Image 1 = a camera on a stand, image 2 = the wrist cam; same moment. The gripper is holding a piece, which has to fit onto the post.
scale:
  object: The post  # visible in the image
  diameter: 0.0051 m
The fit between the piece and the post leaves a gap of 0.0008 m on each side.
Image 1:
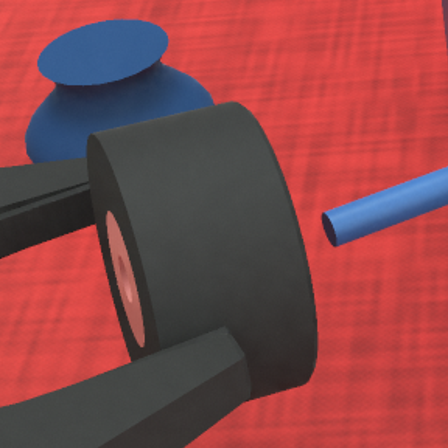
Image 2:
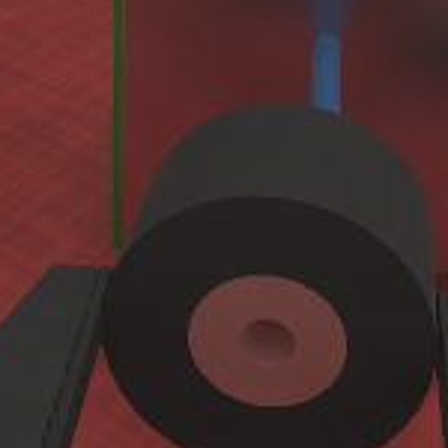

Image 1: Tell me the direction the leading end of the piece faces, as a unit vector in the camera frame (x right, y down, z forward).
[0.93, -0.22, 0.29]
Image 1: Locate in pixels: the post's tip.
(329, 229)
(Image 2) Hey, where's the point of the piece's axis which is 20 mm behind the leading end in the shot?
(267, 337)
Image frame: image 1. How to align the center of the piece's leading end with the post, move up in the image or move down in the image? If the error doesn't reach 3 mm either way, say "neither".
neither
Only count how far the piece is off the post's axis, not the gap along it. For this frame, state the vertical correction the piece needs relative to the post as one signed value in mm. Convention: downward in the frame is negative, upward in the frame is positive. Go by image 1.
-1.3 mm
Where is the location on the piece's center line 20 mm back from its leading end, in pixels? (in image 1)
(130, 277)
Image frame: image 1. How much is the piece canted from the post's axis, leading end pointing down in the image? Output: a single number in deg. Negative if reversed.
5.8
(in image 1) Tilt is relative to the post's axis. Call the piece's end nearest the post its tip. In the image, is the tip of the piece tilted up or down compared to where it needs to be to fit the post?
down
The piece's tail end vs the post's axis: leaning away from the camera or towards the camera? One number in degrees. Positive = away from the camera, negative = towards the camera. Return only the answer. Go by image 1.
0.8
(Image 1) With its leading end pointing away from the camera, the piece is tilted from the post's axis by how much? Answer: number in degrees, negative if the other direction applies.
-0.8
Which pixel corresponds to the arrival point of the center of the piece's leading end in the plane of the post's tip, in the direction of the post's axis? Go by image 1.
(317, 224)
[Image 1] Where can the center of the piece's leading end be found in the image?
(270, 241)
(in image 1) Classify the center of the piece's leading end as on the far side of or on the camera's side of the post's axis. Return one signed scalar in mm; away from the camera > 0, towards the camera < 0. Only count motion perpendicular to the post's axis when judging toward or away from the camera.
4.8
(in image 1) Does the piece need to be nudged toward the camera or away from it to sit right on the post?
Toward it
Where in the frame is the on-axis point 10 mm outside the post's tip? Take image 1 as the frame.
(262, 254)
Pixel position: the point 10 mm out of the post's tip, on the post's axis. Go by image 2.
(321, 235)
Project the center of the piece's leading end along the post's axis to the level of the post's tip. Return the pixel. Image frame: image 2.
(290, 192)
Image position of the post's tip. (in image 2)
(323, 185)
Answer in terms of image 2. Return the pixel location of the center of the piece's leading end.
(288, 228)
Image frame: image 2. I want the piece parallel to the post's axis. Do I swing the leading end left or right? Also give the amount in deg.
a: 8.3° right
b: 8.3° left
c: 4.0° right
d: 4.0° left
d
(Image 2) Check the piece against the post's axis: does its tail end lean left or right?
left
